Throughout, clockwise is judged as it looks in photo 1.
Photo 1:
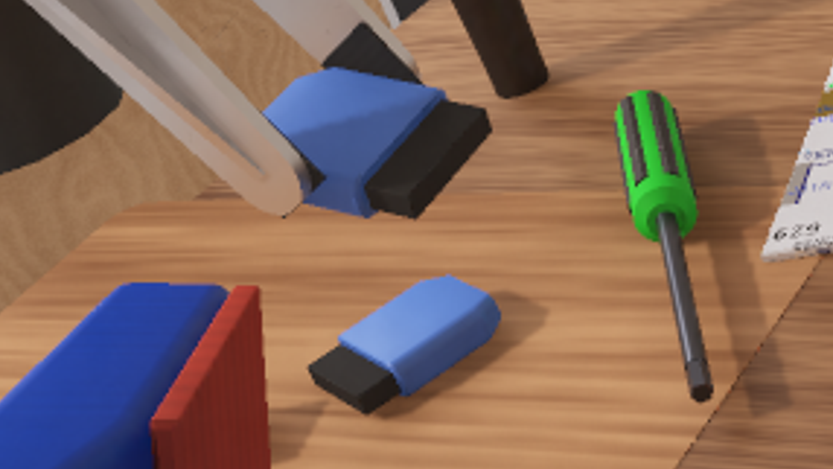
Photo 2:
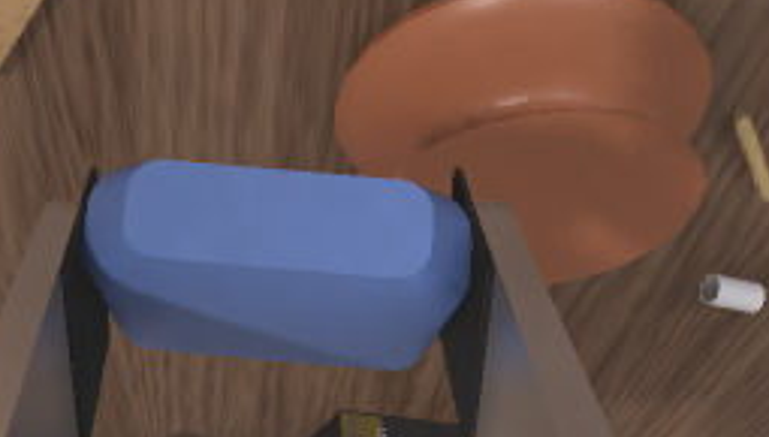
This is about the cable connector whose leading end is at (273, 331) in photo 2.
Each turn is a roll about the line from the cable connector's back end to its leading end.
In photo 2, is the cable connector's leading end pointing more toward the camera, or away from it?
away
